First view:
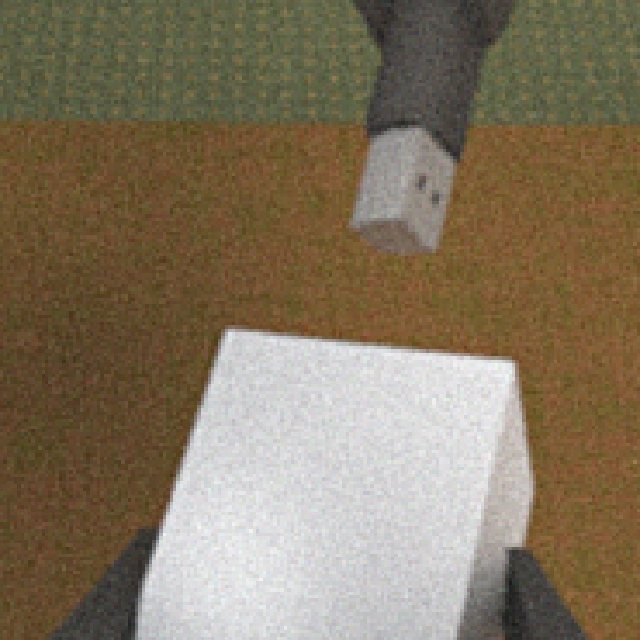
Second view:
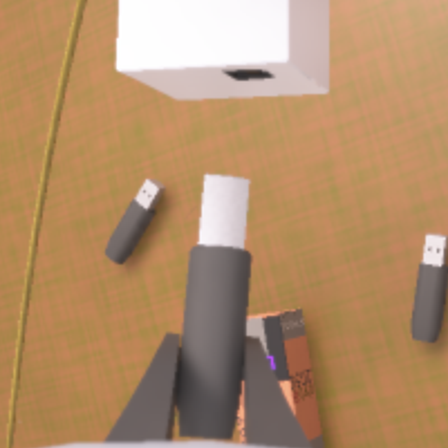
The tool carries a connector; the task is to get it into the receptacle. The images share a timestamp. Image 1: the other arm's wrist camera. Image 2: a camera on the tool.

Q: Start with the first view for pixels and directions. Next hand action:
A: Swing the connector's back end 9 degrees to the far side, pivoting on its tip. Roll it 20 degrees counterclockwise, as seen from its back end. Move the connector 3 mm left and 2 mm to the far side. Then slide it straight in.
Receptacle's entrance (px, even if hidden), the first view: (324, 378)
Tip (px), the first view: (390, 238)
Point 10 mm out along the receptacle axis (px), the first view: (346, 301)
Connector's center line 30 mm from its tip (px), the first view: (442, 18)
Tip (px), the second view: (226, 181)
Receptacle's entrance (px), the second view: (249, 74)
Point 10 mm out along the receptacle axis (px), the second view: (248, 133)
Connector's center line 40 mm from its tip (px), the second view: (206, 422)
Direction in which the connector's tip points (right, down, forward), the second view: [0.07, -0.92, 0.39]
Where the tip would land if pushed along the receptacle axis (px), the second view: (229, 74)
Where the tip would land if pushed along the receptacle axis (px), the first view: (352, 376)
